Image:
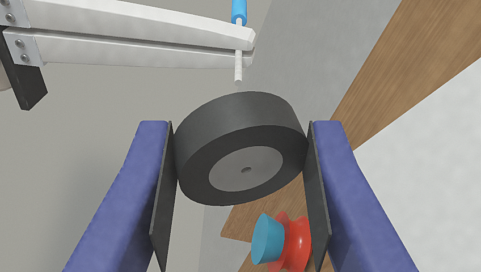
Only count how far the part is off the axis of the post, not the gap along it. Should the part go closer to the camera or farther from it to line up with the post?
Closer
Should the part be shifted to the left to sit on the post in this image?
No
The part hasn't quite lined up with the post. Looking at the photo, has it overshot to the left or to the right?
It has overshot to the left.
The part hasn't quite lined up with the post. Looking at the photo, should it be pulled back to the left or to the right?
It should be pulled back to the right.
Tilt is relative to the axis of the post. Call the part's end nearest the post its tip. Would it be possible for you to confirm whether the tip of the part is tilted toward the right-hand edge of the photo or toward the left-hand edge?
It is tilted toward the left-hand edge.
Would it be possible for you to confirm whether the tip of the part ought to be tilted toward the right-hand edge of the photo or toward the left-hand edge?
It ought to be tilted toward the right-hand edge.
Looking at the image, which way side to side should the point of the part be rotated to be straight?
Right
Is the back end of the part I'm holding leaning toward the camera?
No.
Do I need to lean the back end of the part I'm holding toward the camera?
Yes.
